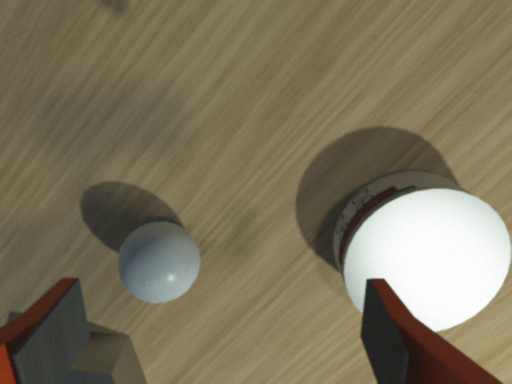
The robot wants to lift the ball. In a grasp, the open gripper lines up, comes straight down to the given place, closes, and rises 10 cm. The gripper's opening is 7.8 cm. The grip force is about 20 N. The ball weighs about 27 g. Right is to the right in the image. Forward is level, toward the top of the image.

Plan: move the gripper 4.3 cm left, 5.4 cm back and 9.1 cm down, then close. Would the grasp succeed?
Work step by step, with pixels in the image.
Open fingertips: (94, 287) and (233, 287)
Their height above the table: 2.7 cm
Way in: clear.
The fingers overlap it by 1.7 cm from their tips.
Width at the pads: 4.1 cm
Once gripped, the pads press on it about 20° from head-on.
Weight: about 27 g
Center of mass: (159, 261), 1.3 cm horizontally from the middle of where it's gripped
The pads can hold that.
Answer: Yes.

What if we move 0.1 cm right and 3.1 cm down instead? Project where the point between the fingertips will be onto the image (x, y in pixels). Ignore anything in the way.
(233, 253)

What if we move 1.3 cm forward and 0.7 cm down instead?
(224, 254)

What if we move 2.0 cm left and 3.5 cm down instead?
(178, 248)

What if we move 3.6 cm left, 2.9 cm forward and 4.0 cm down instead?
(131, 168)

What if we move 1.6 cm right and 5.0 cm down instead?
(273, 231)

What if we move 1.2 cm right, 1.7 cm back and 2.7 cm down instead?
(265, 301)

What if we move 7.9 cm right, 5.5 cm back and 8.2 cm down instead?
(389, 299)

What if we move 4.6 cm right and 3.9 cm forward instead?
(408, 176)
